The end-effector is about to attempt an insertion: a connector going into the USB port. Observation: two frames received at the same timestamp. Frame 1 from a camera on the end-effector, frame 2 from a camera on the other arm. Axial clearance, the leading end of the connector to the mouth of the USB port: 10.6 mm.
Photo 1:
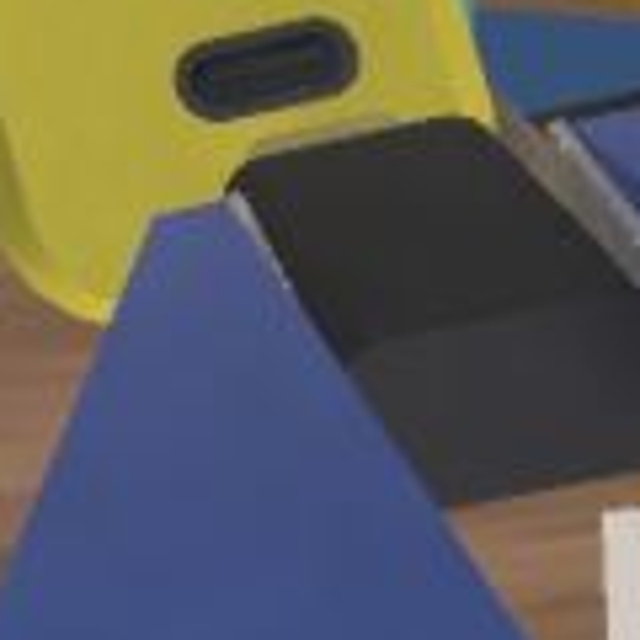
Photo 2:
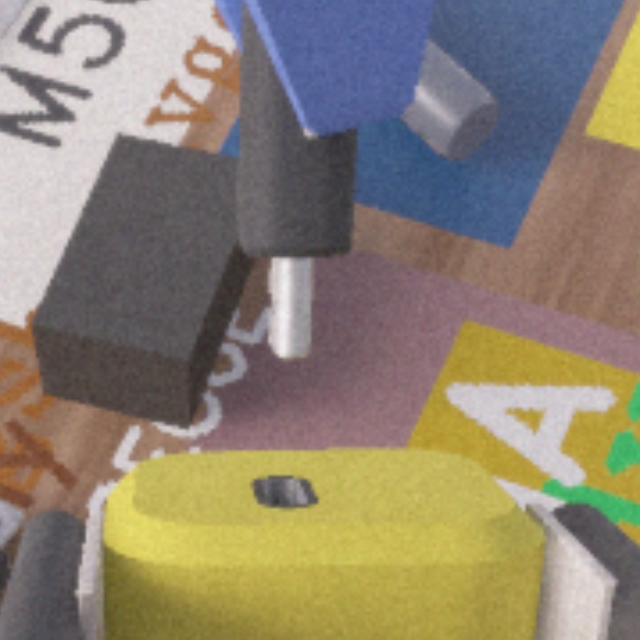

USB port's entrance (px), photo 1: (266, 69)
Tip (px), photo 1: (323, 145)
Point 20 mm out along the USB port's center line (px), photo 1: (384, 226)
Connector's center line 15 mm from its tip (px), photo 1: (425, 281)
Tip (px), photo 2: (288, 350)
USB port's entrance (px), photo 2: (284, 491)
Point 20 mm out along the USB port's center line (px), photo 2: (293, 214)
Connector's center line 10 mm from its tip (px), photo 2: (293, 205)
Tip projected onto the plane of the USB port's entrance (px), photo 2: (284, 491)
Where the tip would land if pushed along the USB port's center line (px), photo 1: (266, 69)
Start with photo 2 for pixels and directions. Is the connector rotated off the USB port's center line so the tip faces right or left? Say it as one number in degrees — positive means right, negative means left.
0
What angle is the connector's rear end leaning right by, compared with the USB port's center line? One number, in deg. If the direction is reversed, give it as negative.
0
